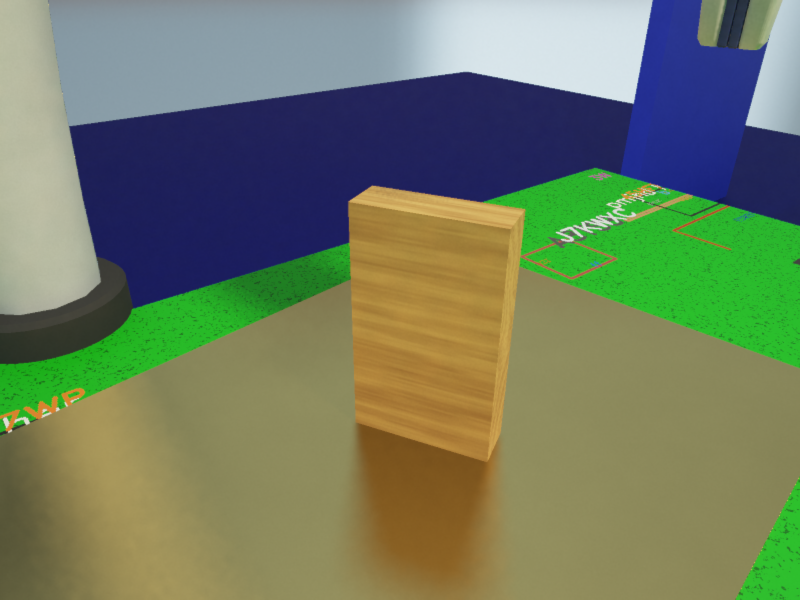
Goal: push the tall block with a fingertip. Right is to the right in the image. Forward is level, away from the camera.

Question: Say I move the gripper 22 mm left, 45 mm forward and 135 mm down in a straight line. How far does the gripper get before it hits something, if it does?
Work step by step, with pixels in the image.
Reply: Path of the gripper's tip: (729, 46) to (547, 367)
Height above the table: 164 mm to 29 mm
Nothing is in the way.
Answer: All the way
